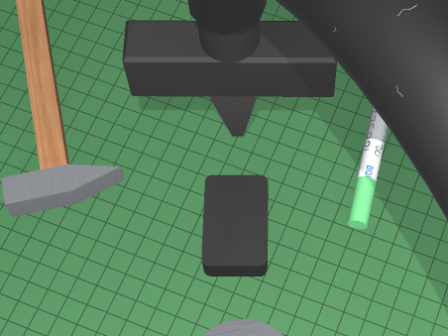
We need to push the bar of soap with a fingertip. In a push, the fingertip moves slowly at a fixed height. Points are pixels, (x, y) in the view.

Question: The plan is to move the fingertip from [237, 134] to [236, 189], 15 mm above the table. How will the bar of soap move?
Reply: It slides along with almost no turn.
